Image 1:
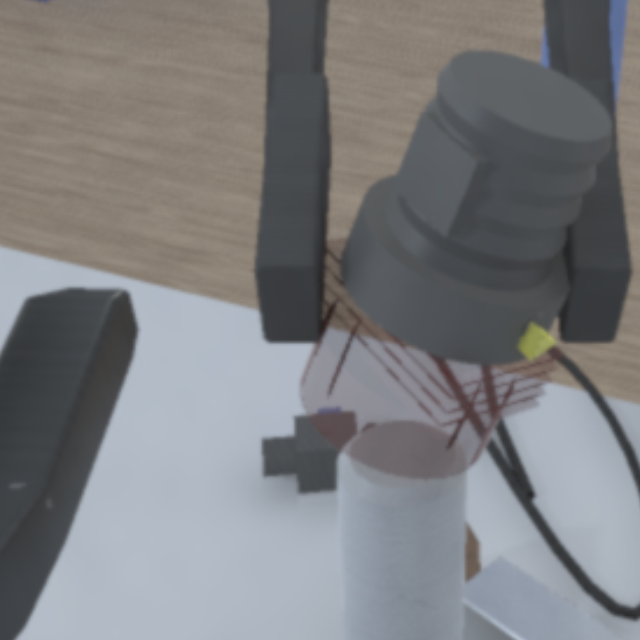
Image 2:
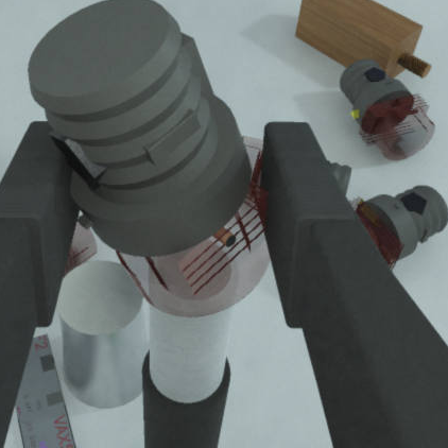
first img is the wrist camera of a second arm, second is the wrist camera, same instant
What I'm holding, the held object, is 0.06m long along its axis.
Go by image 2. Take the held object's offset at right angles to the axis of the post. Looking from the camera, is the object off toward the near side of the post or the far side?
Near side
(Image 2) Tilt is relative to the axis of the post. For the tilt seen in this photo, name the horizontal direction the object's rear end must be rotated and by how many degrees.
Right, 19°
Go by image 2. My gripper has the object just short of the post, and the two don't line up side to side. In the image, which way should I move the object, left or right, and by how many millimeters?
Left, 1.4 mm
